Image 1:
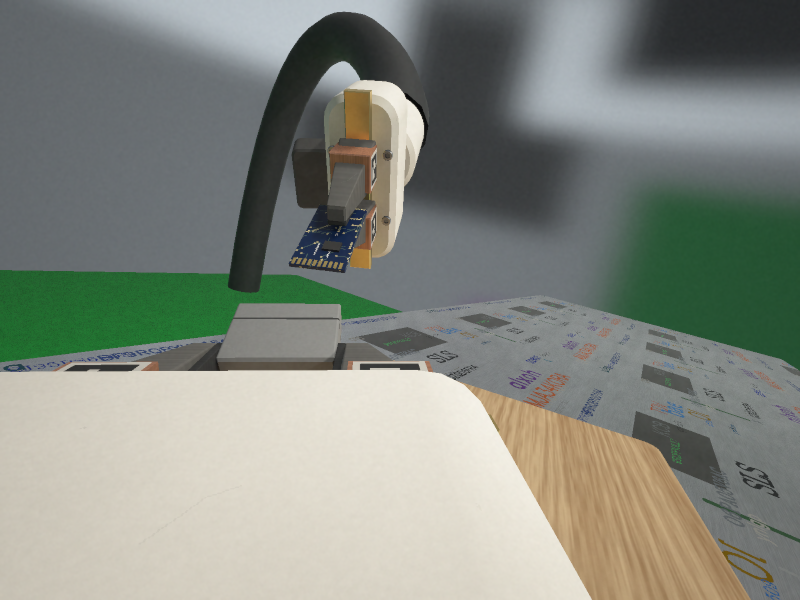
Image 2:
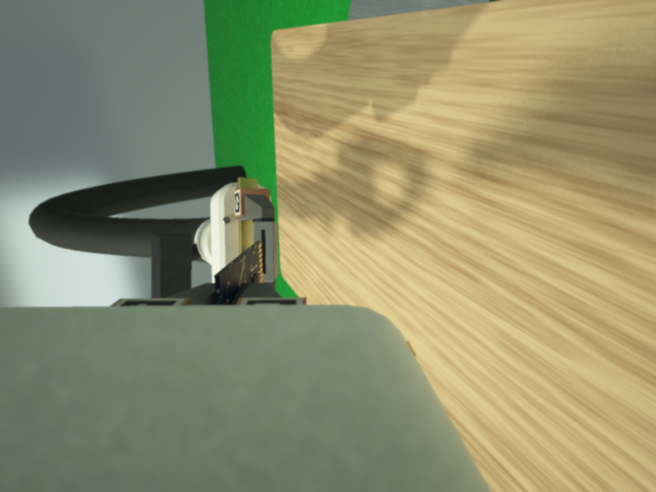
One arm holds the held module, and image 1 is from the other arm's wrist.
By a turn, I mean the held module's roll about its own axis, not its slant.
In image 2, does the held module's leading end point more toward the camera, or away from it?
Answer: away
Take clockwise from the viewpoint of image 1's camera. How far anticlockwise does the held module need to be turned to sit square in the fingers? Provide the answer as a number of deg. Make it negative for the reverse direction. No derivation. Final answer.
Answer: 0.8
